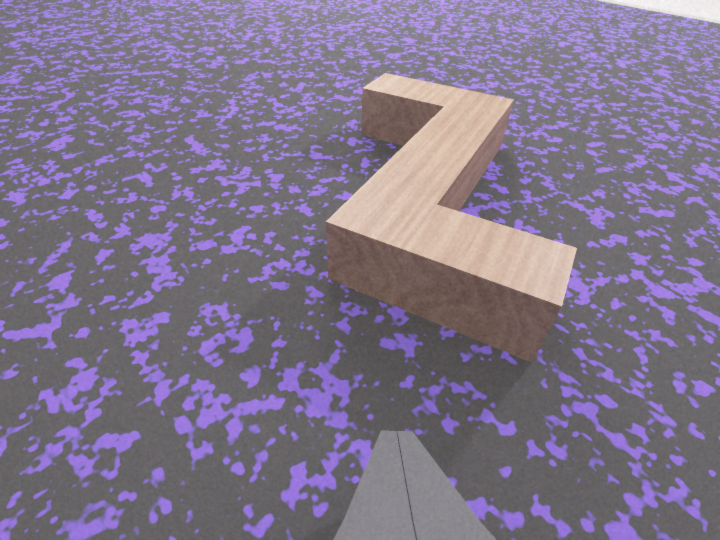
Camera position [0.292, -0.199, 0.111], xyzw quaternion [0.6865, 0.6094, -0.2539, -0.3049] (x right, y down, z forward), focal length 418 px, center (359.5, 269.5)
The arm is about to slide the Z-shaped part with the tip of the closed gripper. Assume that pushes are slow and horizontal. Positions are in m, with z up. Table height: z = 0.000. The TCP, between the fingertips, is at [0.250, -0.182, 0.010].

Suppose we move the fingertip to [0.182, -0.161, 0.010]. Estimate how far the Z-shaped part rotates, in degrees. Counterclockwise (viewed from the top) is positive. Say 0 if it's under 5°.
0

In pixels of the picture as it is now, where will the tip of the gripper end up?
[417, 257]
